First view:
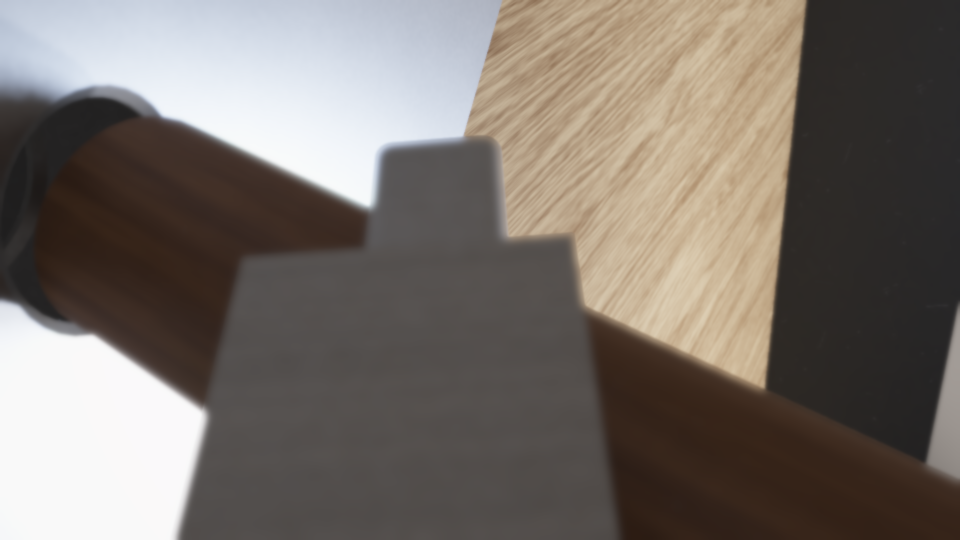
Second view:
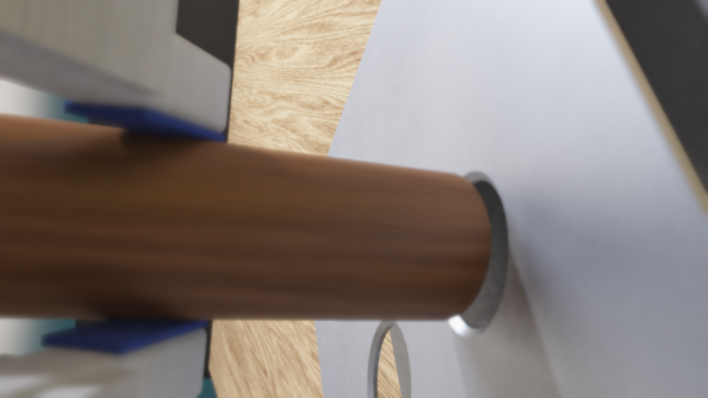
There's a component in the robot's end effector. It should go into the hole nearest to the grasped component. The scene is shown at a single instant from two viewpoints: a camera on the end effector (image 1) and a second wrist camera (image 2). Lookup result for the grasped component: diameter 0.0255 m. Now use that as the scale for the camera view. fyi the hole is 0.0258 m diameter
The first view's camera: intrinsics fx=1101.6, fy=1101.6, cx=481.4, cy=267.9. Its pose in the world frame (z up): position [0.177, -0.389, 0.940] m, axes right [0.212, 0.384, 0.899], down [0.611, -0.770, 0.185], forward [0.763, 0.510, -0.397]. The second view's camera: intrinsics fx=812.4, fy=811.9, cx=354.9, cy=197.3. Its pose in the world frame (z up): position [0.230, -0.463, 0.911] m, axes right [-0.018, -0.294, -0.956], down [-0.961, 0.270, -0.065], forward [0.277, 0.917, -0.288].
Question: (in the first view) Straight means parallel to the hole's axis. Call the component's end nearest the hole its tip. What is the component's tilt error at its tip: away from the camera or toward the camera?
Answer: The tip is off by 11° away from the camera.
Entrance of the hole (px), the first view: (100, 212)
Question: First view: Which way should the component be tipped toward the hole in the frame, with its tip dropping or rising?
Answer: dropping
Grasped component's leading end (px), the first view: (142, 226)
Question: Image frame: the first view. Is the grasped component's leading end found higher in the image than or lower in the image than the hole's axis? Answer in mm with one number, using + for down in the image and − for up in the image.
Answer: 0.6
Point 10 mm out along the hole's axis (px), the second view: (415, 250)
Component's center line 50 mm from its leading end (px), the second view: (156, 226)
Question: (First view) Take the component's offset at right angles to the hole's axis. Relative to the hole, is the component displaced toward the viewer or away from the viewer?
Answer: Away from the viewer
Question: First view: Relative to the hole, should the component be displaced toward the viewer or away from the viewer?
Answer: Toward the viewer
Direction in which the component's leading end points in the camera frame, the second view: [0.84, 0.09, 0.54]
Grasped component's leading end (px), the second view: (440, 246)
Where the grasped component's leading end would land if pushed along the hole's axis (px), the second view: (469, 247)
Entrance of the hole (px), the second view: (469, 253)
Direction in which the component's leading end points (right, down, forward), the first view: [-0.75, -0.35, 0.56]
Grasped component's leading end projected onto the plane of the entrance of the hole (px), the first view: (104, 218)
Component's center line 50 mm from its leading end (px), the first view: (480, 421)
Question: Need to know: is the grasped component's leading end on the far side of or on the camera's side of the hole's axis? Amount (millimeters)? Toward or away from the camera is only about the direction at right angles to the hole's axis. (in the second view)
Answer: Far side, 0.2 mm
